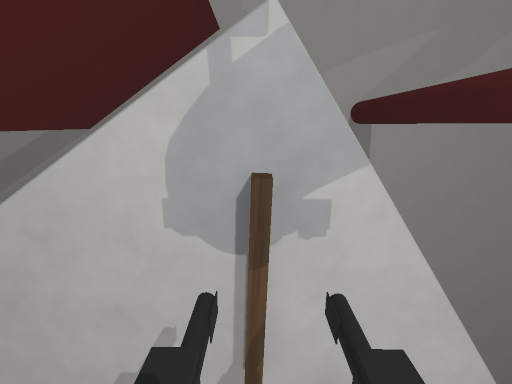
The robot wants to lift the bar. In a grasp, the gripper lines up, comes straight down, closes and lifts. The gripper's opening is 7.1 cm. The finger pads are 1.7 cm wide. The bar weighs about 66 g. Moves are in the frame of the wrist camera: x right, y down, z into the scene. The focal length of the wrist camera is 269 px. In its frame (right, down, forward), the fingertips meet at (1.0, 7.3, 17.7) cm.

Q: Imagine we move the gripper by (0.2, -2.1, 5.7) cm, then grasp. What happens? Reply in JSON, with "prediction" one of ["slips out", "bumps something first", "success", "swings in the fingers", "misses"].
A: {"prediction": "misses"}

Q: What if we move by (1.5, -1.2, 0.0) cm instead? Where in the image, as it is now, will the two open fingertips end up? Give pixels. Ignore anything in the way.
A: (240, 283) and (348, 284)

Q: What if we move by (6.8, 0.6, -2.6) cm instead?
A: (331, 330) and (458, 332)
